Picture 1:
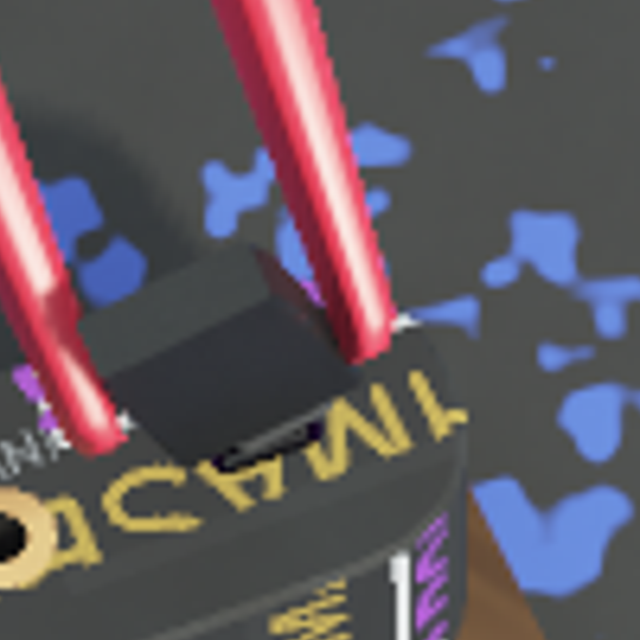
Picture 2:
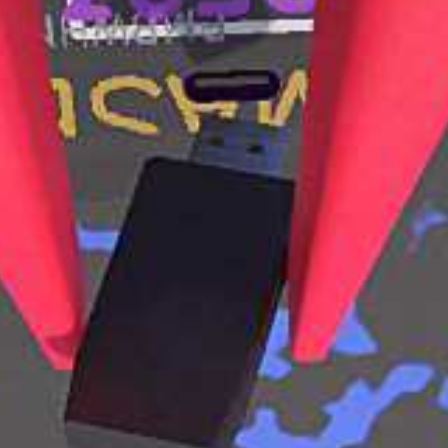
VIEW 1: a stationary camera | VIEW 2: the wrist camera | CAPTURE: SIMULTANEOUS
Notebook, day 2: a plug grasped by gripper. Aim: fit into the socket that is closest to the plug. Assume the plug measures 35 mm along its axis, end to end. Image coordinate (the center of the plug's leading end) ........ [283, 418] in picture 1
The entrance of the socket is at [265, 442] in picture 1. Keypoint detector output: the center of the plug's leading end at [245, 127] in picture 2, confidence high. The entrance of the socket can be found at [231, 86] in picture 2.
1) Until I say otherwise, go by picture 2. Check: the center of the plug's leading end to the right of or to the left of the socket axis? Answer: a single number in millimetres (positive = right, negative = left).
1.0
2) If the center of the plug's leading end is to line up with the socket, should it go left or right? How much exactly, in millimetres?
Left, 1.0 mm
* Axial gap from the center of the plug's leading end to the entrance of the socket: 4.6 mm
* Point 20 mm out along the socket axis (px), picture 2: [240, 224]
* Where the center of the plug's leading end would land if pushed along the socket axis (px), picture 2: [243, 97]
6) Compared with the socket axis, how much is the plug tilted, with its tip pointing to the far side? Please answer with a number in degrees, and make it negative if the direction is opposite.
-11.7
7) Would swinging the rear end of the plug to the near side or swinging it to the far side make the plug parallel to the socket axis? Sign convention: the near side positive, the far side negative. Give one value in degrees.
11.7
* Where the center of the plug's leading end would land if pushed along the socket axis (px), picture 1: [285, 450]
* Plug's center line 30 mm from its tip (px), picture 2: [157, 397]
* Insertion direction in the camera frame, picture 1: [0.01, 0.52, 0.85]
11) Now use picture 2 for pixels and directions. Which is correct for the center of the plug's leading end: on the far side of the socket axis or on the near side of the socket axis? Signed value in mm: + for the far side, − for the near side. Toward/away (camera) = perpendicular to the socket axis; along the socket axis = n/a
1.3
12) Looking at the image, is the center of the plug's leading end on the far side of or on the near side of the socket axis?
Far side
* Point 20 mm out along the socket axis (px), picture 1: [257, 301]
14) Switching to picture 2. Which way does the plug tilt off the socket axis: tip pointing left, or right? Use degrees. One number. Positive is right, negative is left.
17.4
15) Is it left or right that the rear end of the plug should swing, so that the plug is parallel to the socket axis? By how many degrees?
Right, 17.4°
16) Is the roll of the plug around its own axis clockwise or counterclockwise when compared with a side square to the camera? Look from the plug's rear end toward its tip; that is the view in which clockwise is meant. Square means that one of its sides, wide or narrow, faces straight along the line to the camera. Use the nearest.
Counterclockwise
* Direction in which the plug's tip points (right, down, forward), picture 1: [0.20, 0.23, 0.95]
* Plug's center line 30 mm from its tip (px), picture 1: [190, 326]
